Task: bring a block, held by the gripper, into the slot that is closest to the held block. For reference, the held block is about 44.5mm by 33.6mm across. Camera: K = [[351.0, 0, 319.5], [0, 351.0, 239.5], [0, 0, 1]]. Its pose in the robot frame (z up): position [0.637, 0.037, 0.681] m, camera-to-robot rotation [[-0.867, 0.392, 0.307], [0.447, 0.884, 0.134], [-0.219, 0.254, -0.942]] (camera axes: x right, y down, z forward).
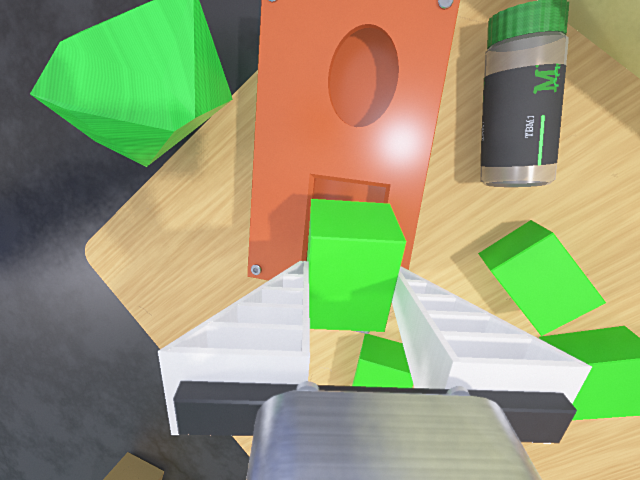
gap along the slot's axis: 13 mm
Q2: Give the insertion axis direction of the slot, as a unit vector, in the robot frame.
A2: [0.00, 0.00, -1.00]
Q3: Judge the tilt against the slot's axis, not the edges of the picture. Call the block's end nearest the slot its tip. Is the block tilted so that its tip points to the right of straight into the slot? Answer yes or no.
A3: no
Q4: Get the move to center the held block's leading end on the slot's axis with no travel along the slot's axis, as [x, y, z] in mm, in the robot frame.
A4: [0.9, -5.0, 0.0]
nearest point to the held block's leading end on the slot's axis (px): (338, 235)
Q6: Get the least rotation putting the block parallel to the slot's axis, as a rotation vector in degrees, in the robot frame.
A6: [21, 4, 0]
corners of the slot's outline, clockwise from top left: (313, 178), (385, 188), (371, 278), (304, 266)
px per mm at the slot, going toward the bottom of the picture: 2.0
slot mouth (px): (342, 229)
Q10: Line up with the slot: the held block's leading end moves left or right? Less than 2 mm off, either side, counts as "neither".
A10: left
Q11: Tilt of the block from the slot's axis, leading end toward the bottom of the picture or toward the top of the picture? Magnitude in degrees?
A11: 16° up
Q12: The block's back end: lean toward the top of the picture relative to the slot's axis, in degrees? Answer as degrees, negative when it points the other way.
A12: -16
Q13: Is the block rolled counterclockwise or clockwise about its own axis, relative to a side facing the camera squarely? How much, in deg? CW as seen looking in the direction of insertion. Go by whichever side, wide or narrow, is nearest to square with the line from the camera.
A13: 14° clockwise
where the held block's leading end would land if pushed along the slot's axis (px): (348, 237)
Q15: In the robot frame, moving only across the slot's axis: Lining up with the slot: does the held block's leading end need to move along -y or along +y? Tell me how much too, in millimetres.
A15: 5 mm -y
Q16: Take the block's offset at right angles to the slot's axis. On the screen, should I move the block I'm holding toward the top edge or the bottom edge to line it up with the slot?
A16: top
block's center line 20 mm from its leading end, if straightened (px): (337, 257)
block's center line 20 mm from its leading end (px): (348, 270)
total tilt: 21°
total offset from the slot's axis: 5 mm
